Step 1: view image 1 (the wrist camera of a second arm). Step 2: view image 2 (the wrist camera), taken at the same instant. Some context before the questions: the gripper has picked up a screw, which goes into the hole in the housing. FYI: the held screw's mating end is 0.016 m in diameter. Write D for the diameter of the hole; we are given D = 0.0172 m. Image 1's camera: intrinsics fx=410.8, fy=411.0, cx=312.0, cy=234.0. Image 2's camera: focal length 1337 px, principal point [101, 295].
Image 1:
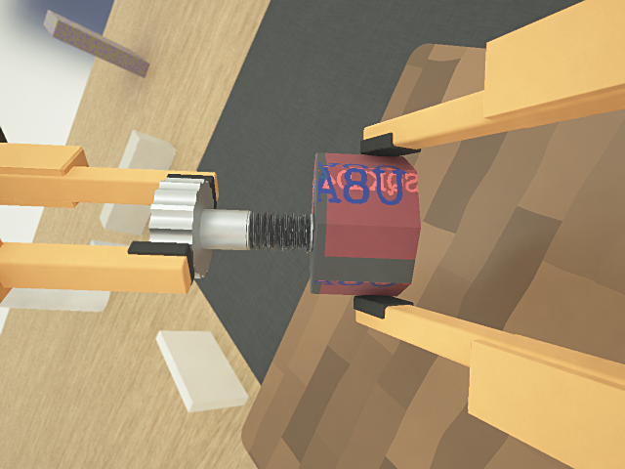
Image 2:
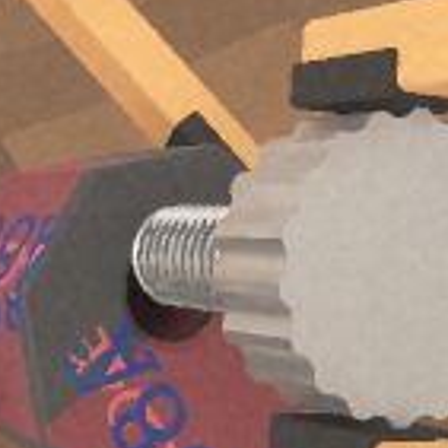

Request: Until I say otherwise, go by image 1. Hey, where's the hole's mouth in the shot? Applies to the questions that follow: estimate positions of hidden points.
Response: [313, 227]
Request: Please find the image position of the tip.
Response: [313, 233]
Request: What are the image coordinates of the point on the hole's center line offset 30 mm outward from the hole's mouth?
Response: [238, 224]
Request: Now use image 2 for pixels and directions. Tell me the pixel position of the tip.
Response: [173, 254]
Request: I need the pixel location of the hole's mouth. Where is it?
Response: [178, 289]
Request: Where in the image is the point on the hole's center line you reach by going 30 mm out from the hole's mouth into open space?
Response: [288, 300]
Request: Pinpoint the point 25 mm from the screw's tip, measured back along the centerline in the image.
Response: [262, 259]
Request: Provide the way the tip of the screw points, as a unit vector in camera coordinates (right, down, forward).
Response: [-0.45, -0.06, 0.89]
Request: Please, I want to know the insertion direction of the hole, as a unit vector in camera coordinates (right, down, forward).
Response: [-0.45, -0.06, 0.89]
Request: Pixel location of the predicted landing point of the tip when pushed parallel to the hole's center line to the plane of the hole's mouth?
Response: [173, 254]
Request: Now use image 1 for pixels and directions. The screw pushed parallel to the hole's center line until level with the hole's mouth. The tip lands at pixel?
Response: [313, 233]
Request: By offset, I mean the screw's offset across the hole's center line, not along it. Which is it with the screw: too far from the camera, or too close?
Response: Too close to the camera, 5.1 mm.
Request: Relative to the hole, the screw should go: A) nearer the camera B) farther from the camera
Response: B
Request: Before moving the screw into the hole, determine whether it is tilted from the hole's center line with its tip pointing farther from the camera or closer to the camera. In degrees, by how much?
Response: 0 degrees
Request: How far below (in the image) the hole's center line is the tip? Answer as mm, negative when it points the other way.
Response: 2.3
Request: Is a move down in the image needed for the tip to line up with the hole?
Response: No
